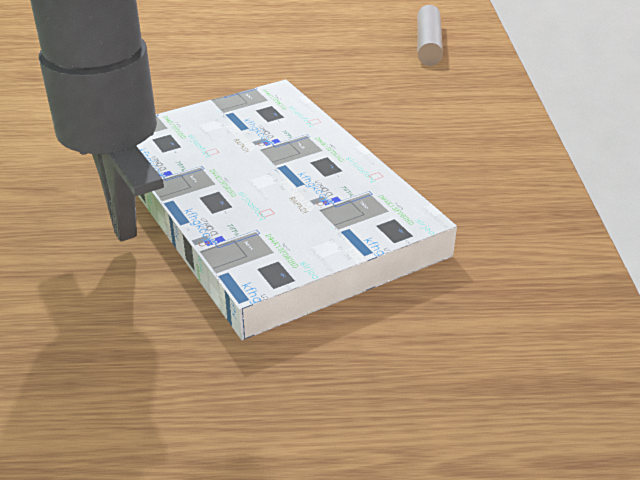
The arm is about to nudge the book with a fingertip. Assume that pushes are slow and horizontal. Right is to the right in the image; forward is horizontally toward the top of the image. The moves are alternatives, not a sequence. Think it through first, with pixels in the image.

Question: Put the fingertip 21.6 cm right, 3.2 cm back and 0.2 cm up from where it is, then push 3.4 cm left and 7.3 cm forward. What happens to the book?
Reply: Center of mass: (267, 188)
Path: (479, 267) to (411, 195)
Looking along the push, its line passes 8.2 cm right of the center of mass.
Pushing on the right turns it counterclockwise.
Answer: It slides, and turns counterclockwise by about 15° (seen from above).

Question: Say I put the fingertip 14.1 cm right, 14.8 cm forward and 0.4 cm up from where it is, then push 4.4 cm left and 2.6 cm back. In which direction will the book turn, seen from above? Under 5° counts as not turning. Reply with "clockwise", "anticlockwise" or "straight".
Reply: Center of mass: (267, 188)
Path: (345, 111) to (286, 128)
Looking along the push, its line passes 5.7 cm right of the center of mass.
Pushing on the right turns it counterclockwise.
Answer: anticlockwise

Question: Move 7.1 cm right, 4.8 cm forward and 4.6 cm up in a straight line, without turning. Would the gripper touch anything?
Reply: Path of the gripper's tip: (125, 235) to (241, 132)
Height above the table: 1.1 cm to 5.6 cm
After 2.4 cm, a finger hits the book at (162, 205).
Answer: Yes
